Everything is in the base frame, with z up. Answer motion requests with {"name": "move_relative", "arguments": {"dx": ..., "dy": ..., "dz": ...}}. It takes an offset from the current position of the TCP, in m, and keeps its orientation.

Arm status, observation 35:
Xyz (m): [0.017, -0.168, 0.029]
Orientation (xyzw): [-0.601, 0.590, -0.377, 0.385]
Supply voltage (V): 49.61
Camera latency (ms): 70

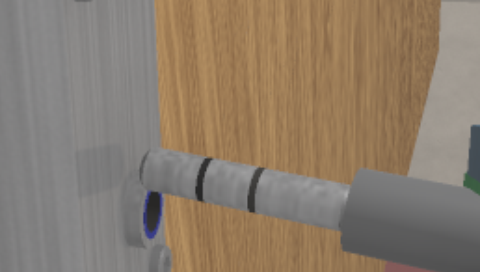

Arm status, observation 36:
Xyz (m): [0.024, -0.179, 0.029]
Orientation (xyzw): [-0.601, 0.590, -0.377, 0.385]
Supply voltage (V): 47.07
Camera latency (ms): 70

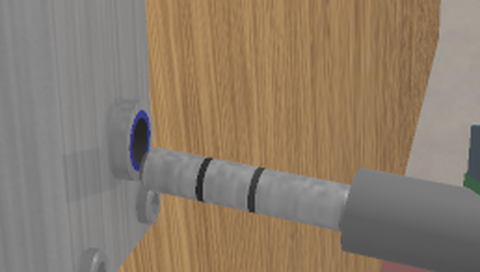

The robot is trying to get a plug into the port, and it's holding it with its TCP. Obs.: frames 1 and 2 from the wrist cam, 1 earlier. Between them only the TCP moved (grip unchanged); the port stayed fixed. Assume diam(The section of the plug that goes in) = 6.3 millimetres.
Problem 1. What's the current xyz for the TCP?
[0.024, -0.179, 0.029]
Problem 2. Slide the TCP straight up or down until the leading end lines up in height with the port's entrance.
{"name": "move_relative", "arguments": {"dx": 0.000, "dy": 0.000, "dz": 0.000}}
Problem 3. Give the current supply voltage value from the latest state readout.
47.07 V
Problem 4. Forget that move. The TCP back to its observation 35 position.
{"name": "move_relative", "arguments": {"dx": -0.007, "dy": 0.011, "dz": 0.000}}
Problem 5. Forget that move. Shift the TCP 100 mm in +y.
{"name": "move_relative", "arguments": {"dx": 0.000, "dy": 0.100, "dz": 0.000}}
